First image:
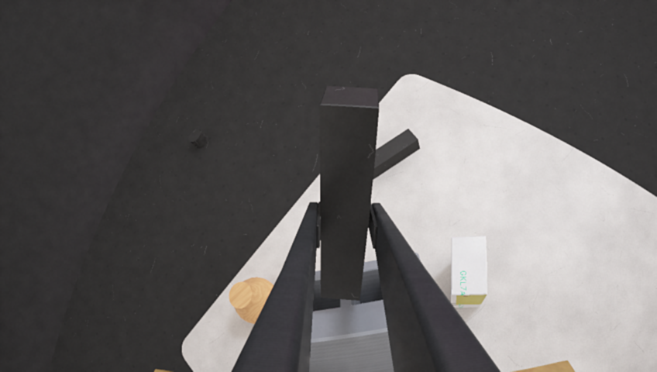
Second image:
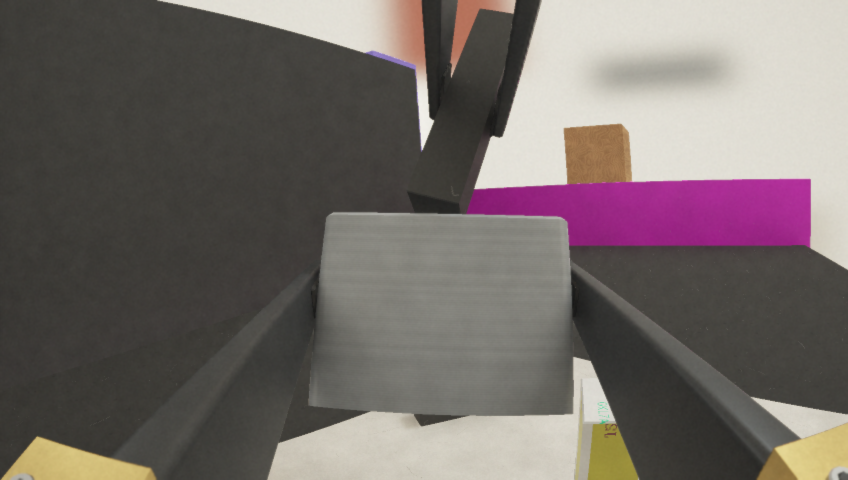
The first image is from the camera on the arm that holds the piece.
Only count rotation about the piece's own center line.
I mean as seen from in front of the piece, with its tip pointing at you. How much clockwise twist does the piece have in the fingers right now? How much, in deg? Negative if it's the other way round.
-5.3
